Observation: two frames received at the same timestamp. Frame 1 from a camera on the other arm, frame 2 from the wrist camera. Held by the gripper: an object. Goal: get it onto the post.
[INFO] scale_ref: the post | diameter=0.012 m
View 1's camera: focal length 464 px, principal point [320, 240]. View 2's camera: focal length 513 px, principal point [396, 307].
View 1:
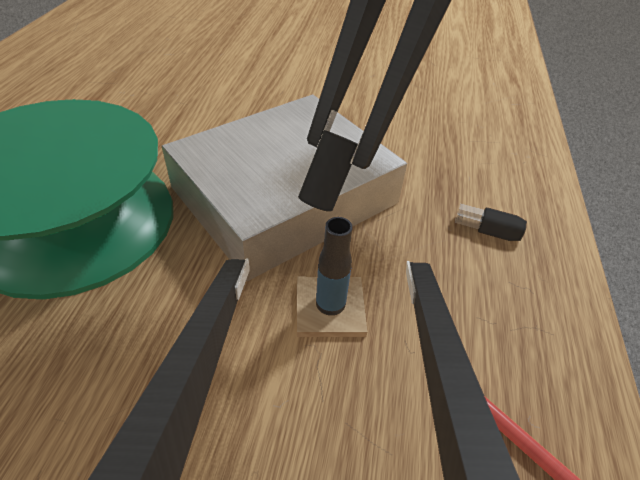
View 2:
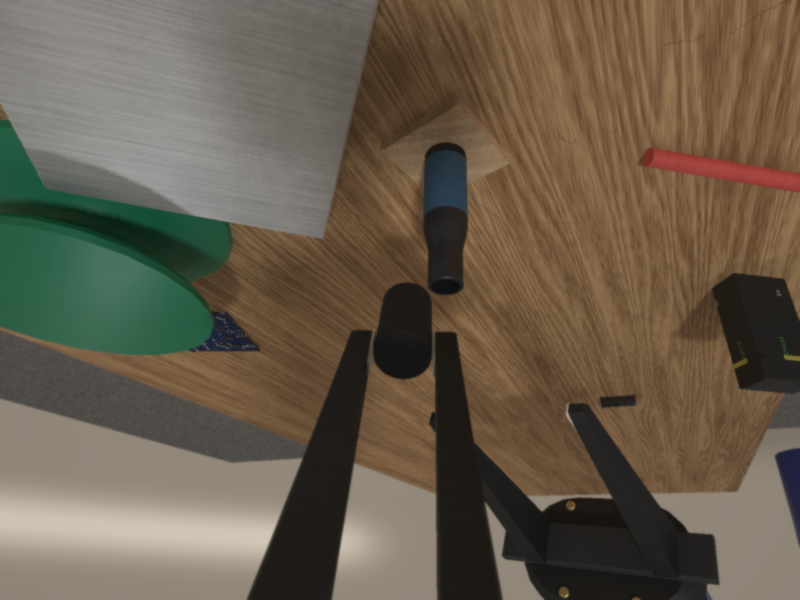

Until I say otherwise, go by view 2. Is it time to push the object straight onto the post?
Not yet. Swing the object's rear end 35 deg further from the camera, pivoting on its leading end. Move the object 12.5 mm to the right and 0.9 mm nearer to the camera. Then push it straight on.
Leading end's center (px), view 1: [315, 203]
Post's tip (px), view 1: [339, 225]
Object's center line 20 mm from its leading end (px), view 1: [332, 160]
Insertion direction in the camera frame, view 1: [-0.05, 0.69, 0.72]
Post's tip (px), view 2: [445, 286]
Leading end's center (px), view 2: [407, 304]
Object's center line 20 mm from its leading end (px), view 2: [404, 335]
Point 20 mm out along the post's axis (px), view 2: [445, 342]
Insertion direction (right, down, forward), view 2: [0.04, -0.89, 0.46]
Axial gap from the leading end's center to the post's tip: 6.3 mm
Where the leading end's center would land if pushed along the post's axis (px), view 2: [407, 287]
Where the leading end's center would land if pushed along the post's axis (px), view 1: [314, 214]
